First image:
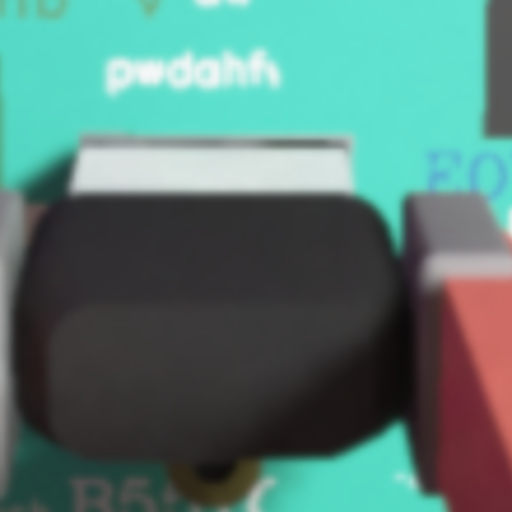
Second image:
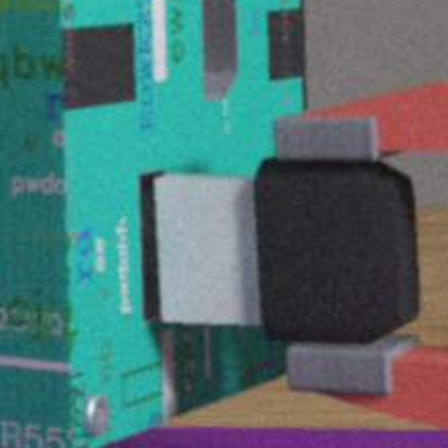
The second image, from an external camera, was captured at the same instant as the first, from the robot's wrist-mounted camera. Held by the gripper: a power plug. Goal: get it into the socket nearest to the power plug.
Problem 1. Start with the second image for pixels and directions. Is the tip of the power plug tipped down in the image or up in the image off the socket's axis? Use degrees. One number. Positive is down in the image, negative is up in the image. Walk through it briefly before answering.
Tip at [171, 245]
30 mm back along its center line: [350, 248]
If it were straight, that would be at [343, 256]
The difference has a component of 8.7 px up in the image
At about 6.47 px/mm, that's 8.7 / 6.47 = 1.3 mm
Its rear end leans asin(1.3 / 30) = 2° that way, so its tip points down in the image
Answer: 2

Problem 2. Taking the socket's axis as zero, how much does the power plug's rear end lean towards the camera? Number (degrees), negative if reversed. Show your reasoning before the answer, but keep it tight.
If it were straight, the power plug would be seen about 62° from end-on
It's seen about 68° from end-on
Its rear end leans 68 - 62 = 6° farther from the camera, so its tip points closer to the camera
Answer: -6
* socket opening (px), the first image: [215, 208]
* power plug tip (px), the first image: [212, 213]
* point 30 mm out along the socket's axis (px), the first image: [204, 287]
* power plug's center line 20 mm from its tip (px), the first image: [212, 290]
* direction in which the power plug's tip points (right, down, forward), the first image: [-0.03, -0.22, 0.98]
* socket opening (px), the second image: [160, 243]
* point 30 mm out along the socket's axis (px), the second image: [330, 254]
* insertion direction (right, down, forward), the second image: [-0.80, 0.04, 0.60]
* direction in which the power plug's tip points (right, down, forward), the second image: [-0.86, 0.06, 0.51]
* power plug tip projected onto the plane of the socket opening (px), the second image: [160, 244]
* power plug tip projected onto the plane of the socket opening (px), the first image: [213, 208]

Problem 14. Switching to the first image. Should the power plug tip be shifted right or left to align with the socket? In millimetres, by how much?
0.2 mm right
